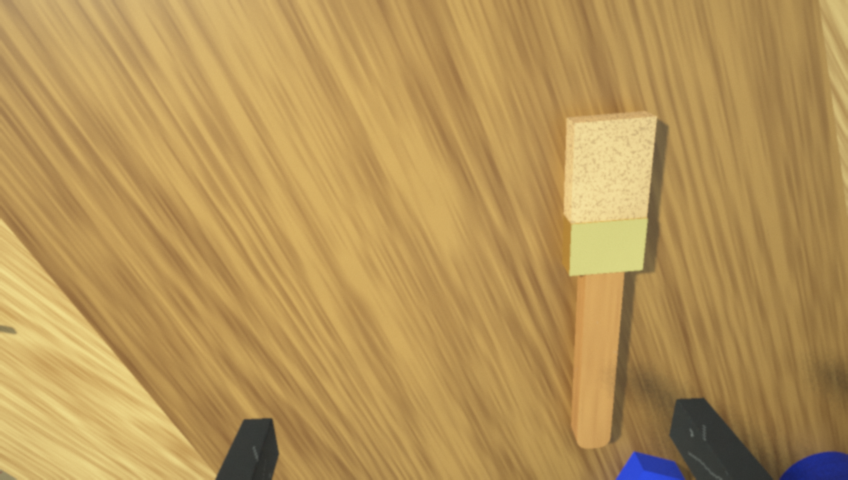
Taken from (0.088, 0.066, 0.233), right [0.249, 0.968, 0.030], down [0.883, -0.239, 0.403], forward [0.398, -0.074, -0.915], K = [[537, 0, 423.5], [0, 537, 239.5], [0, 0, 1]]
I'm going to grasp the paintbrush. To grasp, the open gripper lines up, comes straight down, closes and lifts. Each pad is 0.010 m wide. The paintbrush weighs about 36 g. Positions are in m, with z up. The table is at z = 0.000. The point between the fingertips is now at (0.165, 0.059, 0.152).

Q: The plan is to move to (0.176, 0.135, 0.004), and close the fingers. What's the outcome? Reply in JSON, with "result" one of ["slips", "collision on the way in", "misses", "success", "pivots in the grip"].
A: {"result": "success"}

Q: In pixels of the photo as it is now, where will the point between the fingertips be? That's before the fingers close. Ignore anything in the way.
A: (607, 169)

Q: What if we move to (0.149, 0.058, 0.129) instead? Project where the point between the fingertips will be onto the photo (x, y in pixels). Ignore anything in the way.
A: (446, 302)
